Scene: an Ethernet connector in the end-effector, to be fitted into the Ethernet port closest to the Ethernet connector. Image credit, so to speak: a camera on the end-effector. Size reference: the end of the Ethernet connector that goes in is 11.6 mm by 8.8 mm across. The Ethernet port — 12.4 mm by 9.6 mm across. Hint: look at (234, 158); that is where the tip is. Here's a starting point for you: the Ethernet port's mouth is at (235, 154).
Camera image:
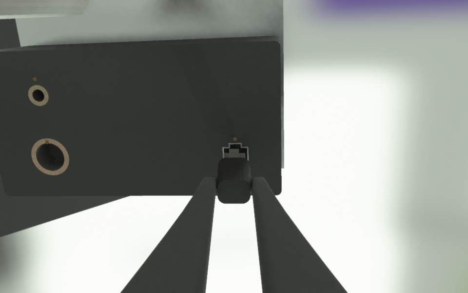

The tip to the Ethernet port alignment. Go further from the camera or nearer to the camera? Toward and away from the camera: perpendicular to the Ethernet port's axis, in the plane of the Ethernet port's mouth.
nearer
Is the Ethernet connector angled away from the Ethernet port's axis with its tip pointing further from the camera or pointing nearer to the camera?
further
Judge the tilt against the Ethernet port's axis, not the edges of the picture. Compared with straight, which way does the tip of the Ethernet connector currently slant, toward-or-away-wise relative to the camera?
Away from the camera
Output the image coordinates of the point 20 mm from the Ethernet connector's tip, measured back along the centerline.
(234, 172)
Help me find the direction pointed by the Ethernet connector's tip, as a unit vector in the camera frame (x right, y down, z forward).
[0.00, -0.29, 0.96]
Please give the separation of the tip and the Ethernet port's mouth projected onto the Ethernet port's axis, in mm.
3.7
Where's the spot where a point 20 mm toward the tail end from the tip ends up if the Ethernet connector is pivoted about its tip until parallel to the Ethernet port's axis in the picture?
(230, 173)
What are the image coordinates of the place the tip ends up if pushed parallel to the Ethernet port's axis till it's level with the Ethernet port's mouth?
(234, 156)
